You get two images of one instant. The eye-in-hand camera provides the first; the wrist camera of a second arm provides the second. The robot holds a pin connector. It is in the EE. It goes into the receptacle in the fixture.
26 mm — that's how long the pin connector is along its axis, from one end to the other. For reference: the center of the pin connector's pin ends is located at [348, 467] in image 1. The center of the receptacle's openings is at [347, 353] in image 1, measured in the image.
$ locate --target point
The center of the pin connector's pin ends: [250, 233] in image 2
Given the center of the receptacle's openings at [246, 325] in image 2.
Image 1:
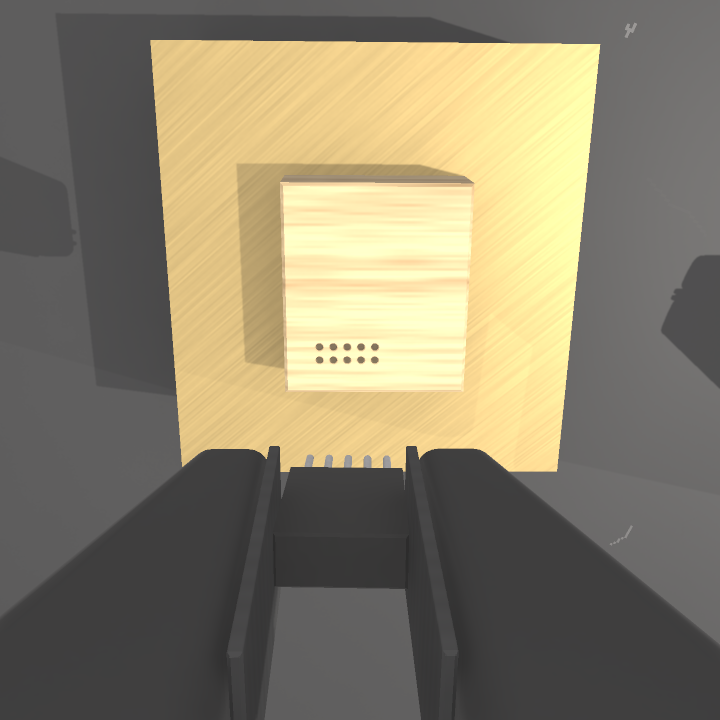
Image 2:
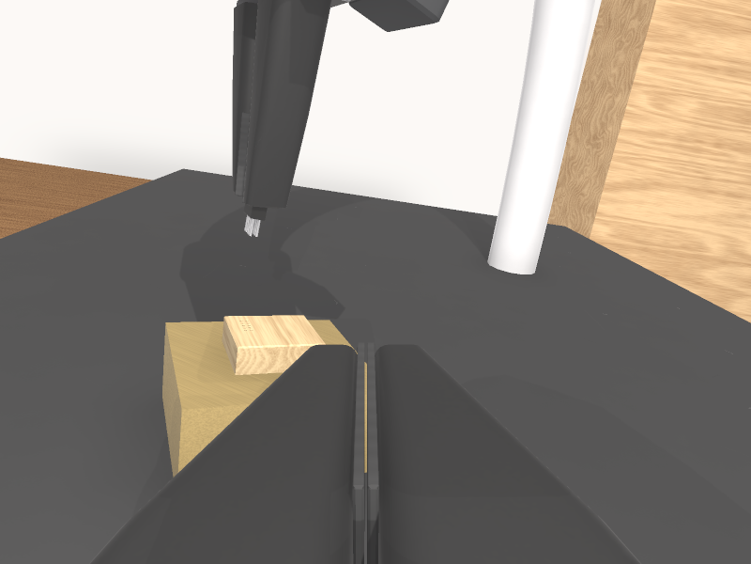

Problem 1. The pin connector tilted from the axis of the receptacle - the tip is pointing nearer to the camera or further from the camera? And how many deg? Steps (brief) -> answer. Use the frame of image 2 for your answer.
Tip at [250, 233]
10 mm back along its center line: [255, 210]
If it were straight, that would be at [252, 210]
The difference has a component of 0.3 px further from the camera
At about 0.47 px/mm, that's 0.3 / 0.47 = 0.6 mm
Its tail end leans asin(0.6 / 10) = 3° that way, so its tip points nearer to the camera
Final answer: Nearer, 3°

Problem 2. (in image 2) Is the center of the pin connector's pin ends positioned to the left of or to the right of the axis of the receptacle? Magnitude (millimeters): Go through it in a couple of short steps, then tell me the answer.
Tip at [250, 233], receptacle at [246, 325]
Gap along the axis ≈ 42.2 mm
Pushed straight in, it lands at [242, 325]
Its miss has a component of 3.7 px to the left
Scale that way ≈ 2.3 px/mm
Offset = 3.7 / 2.3 = 1.6 mm
Final answer: Left, 1.6 mm

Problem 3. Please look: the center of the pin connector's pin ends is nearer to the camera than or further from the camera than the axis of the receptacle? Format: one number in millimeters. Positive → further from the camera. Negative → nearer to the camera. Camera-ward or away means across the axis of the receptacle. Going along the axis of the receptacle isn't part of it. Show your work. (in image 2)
Image 2: tip at [250, 233], receptacle at [246, 325]
Image 1: tip at [348, 467], receptacle at [347, 353]
Let g be the gap along the axis, d the offset away from image 2's camera, and s the offset to the right in image 2
s ≈ -1.6 mm
In image 2 it looks 38.6 mm out along the axis: 0.92 g + 0.39 d = 38.6
In image 1 it looks 0.0 mm across the axis (right is positive): -0.97 d + 0.24 s = 0.0
Solving: g = 42.1 mm, d = -0.4 mm
Final answer: -0.4
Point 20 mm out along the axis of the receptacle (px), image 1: [347, 394]
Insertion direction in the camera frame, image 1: [-0.02, -0.33, 0.94]
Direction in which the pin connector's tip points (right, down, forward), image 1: [0.02, -0.23, 0.97]
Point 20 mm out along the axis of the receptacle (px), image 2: [250, 283]
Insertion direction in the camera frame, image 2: [-0.16, 0.94, 0.29]
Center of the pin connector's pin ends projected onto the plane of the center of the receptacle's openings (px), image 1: [347, 362]
